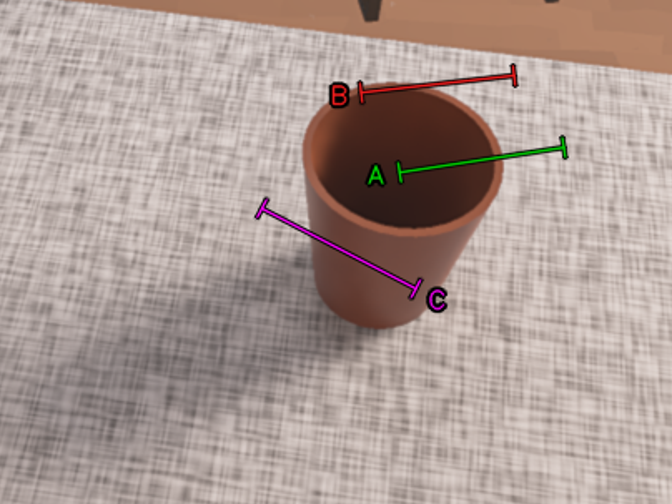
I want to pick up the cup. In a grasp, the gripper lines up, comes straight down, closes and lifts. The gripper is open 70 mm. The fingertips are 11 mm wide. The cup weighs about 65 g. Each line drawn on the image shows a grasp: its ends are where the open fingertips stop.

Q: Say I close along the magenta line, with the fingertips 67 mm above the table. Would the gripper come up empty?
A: Yes
